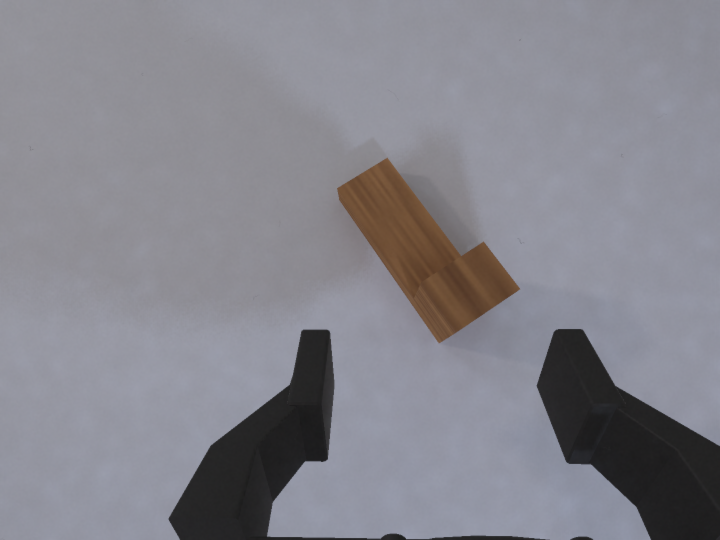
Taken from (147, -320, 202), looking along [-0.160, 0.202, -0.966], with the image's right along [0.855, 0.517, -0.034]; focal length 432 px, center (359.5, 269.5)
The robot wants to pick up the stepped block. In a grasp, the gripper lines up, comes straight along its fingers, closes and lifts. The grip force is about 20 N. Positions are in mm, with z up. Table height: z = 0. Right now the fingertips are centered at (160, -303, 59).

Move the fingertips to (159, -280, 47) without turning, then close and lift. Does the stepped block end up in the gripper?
No

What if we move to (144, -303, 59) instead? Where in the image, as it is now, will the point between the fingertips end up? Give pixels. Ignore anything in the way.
(394, 333)

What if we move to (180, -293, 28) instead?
(483, 368)

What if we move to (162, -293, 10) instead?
(437, 349)
